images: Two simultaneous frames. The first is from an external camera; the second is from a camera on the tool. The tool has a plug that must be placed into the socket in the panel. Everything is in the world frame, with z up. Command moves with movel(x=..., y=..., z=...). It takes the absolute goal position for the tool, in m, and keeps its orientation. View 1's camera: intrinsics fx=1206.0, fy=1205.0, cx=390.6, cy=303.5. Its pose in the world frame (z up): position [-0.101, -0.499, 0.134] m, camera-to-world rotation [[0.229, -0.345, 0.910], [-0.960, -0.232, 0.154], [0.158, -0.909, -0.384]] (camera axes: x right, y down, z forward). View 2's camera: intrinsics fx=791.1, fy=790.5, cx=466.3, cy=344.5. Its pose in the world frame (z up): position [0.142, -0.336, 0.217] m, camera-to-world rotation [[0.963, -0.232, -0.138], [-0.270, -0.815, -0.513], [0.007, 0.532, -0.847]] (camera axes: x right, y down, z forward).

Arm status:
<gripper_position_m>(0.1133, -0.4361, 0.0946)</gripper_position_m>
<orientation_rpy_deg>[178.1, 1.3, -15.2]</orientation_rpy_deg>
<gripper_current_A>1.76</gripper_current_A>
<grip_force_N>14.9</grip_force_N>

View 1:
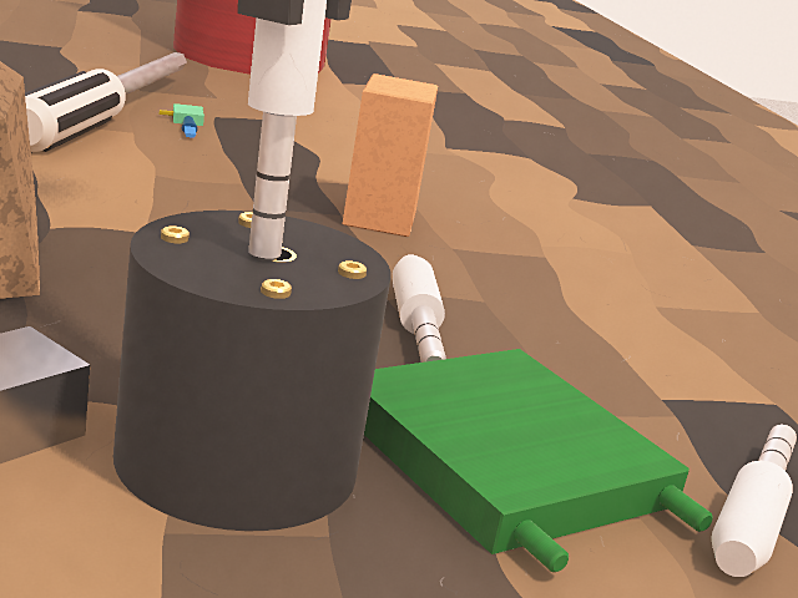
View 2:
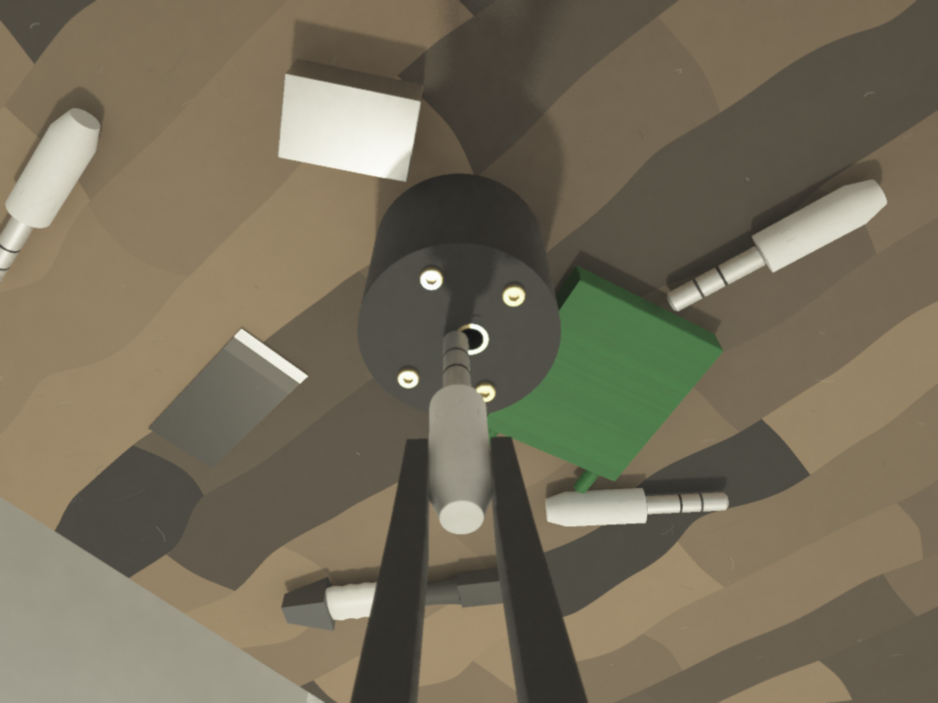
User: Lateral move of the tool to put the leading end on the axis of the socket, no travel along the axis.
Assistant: movel(x=0.1170, y=-0.4371, z=0.0946)

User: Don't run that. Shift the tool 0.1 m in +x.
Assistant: movel(x=0.2133, y=-0.4361, z=0.0946)
